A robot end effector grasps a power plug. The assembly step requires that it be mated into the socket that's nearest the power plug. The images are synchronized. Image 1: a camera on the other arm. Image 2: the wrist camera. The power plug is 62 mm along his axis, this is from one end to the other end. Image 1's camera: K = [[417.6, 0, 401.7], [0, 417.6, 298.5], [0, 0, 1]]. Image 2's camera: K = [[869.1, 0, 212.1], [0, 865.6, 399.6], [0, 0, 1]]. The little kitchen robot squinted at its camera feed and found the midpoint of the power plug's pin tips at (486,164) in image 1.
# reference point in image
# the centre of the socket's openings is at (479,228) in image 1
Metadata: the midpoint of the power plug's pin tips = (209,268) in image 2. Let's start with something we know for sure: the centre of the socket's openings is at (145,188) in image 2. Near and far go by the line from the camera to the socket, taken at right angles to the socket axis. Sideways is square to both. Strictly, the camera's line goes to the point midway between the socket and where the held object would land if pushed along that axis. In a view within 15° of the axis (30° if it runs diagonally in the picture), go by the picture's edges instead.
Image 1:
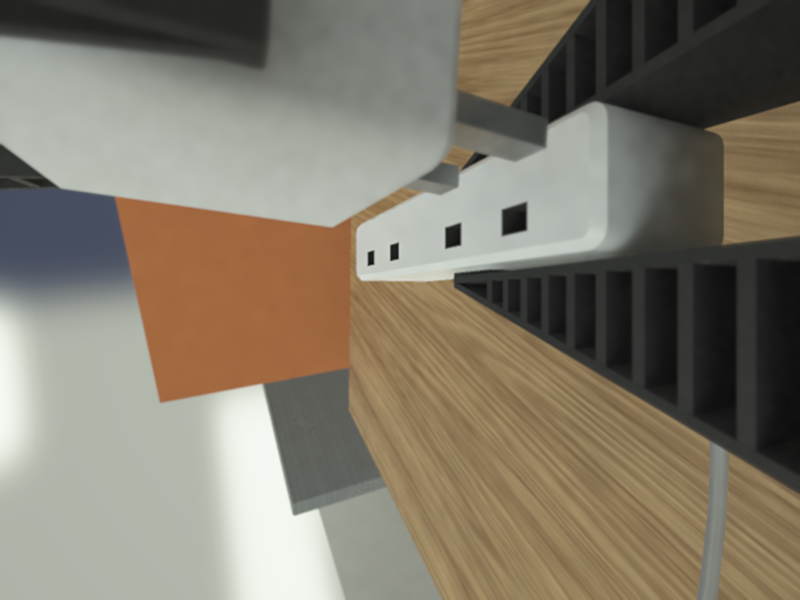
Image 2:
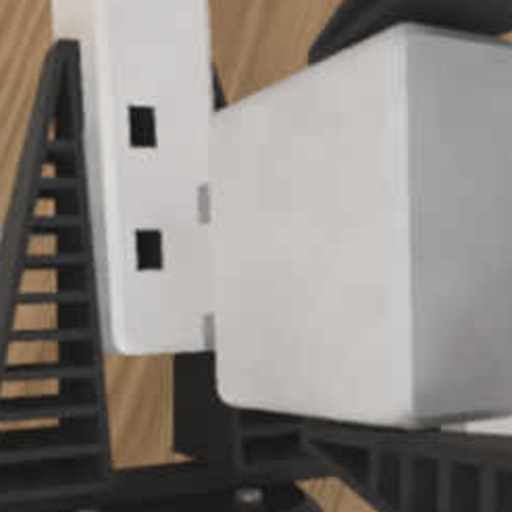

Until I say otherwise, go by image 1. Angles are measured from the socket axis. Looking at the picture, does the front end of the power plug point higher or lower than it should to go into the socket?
lower

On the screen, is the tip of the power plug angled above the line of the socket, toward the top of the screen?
No

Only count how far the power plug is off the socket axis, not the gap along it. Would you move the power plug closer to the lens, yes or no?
No

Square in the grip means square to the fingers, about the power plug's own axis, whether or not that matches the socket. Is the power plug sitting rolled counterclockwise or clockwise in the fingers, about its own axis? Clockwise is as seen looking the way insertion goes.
Counterclockwise

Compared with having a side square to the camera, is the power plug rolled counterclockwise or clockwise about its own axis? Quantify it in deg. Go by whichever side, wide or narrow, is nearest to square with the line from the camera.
24 deg counterclockwise

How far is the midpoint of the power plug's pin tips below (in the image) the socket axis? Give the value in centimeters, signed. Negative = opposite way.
-1.16

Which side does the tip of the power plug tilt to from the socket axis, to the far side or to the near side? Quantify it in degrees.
0 deg
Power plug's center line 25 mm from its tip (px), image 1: (341,128)
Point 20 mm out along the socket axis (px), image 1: (390,221)
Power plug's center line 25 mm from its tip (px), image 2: (287,257)
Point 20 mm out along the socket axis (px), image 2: (188,166)
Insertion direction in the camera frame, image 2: [-0.41, -0.05, 0.91]
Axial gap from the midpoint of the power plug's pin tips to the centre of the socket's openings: 0.90 cm
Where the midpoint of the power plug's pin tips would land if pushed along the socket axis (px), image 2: (189,273)
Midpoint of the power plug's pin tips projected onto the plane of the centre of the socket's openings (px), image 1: (529,171)

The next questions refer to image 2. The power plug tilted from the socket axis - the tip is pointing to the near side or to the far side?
Near side

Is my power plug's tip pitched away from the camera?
No.
